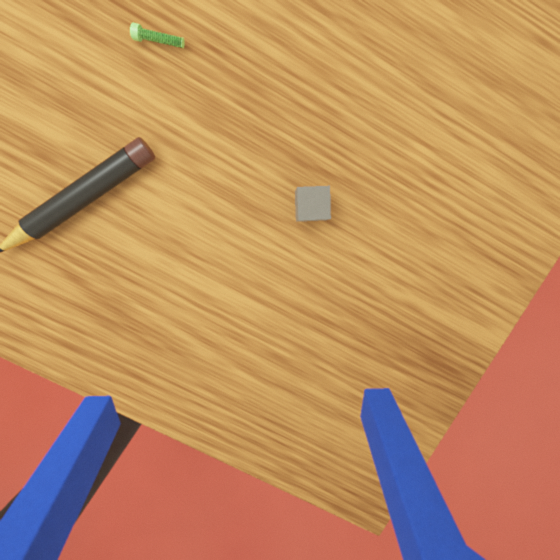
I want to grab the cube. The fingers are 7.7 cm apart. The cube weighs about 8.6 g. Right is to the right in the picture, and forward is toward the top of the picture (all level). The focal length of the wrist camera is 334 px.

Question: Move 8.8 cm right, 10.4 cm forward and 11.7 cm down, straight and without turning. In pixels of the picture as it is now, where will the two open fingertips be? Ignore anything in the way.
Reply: [332, 154] and [454, 153]

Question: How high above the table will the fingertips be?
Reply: 2.5 cm

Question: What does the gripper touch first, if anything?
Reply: Nothing

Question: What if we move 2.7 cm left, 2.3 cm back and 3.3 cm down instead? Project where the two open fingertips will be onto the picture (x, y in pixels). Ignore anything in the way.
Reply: [90, 421] and [275, 415]

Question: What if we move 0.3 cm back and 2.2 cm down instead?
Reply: [143, 388] and [346, 383]
